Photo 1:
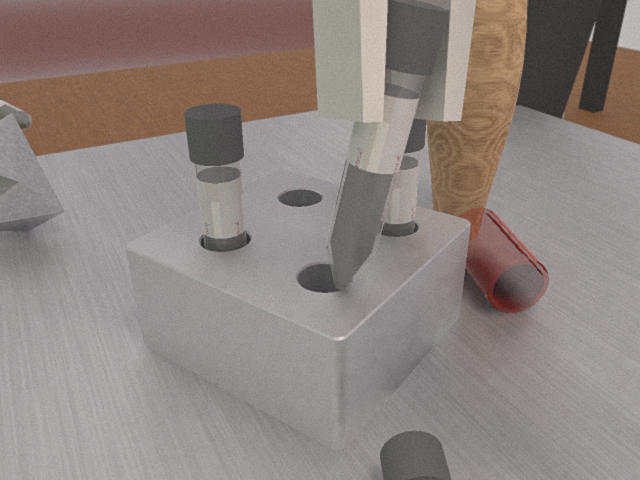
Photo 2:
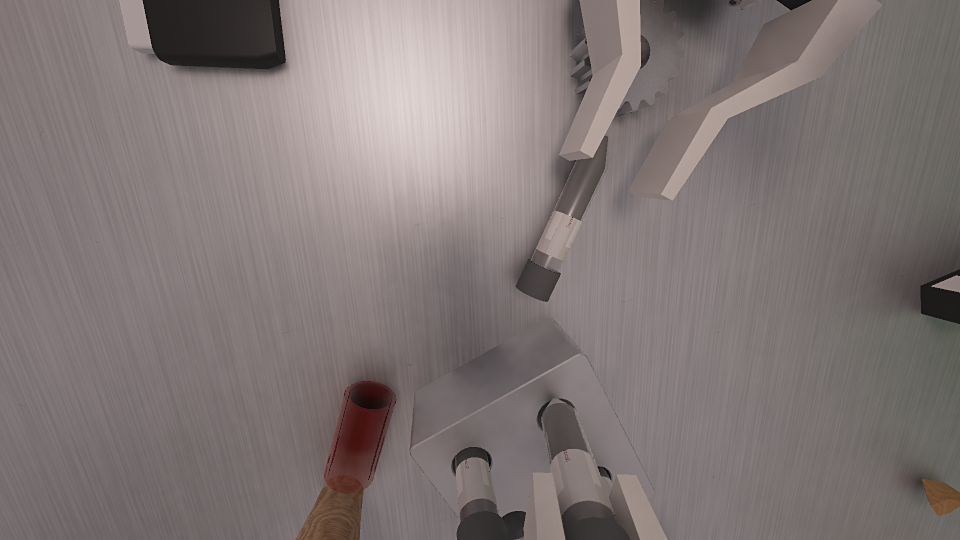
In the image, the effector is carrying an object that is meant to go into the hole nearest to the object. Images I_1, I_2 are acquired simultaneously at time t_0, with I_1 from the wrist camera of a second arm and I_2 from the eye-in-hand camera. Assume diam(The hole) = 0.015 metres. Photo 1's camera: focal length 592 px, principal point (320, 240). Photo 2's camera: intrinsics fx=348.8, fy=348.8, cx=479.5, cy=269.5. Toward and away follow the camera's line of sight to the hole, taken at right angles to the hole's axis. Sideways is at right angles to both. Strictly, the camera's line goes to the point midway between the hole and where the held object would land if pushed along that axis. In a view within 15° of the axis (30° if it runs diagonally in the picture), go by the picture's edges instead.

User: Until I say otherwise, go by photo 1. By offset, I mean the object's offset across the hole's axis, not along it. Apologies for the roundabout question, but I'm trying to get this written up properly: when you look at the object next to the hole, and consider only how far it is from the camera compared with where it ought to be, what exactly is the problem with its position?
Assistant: It's too close to the camera

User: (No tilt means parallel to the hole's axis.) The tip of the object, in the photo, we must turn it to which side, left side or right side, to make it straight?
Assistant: right

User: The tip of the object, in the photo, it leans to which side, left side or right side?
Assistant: left

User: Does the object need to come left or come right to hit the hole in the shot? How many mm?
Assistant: Left, 4.2 mm

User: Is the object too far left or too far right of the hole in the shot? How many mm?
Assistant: Right, 4.2 mm
